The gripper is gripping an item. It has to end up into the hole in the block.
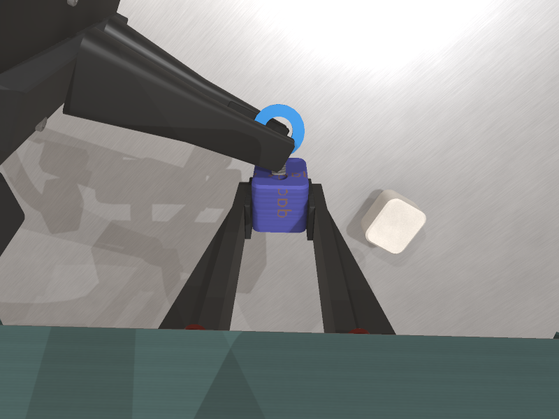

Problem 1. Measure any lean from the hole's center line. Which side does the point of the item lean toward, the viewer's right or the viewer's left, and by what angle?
The viewer's right, 2°
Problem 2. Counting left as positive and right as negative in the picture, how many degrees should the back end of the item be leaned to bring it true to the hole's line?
-2°
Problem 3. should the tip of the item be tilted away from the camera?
yes
